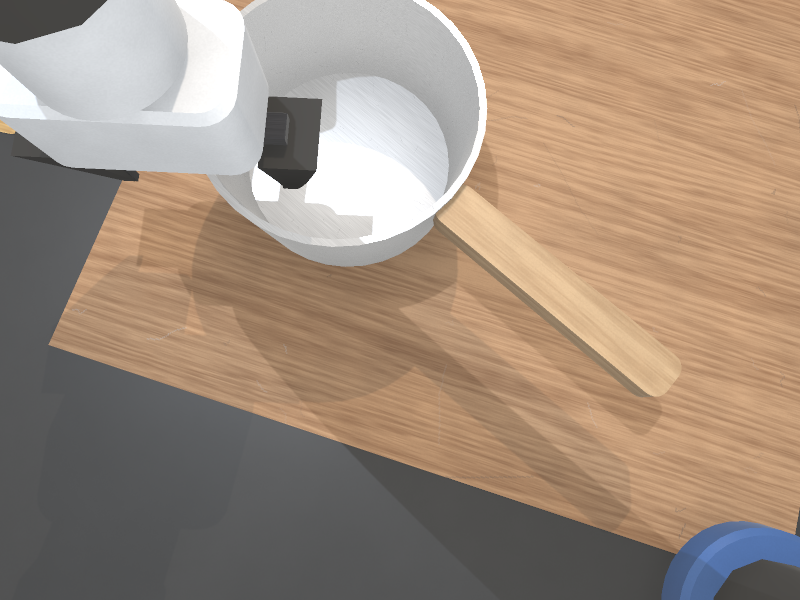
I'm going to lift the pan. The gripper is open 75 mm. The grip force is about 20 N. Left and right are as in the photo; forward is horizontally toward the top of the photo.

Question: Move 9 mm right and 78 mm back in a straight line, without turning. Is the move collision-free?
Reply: No
